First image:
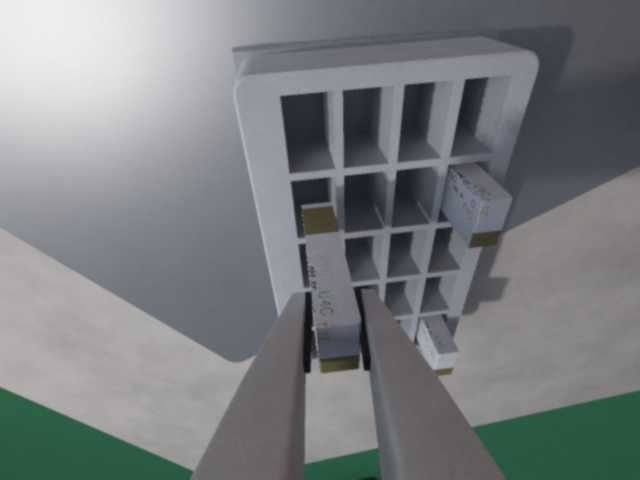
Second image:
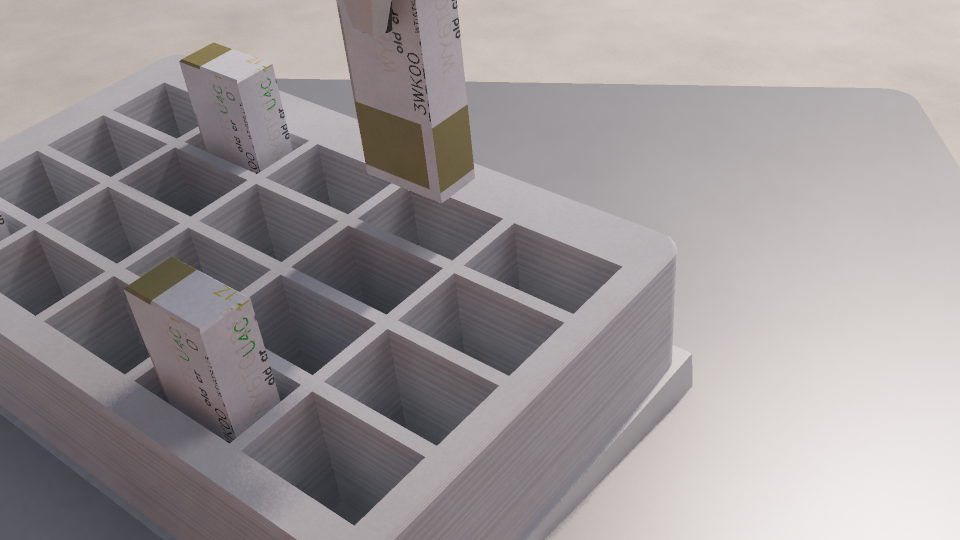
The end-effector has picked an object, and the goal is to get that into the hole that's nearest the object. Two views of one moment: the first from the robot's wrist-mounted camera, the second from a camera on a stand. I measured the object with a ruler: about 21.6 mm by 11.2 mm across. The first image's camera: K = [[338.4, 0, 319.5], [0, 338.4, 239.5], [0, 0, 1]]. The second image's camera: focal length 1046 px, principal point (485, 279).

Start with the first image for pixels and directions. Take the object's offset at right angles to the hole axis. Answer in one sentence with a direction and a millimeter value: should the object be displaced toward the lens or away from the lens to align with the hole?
It should be displaced 1.0 mm toward the lens.

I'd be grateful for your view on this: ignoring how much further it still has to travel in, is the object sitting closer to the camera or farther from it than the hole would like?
farther
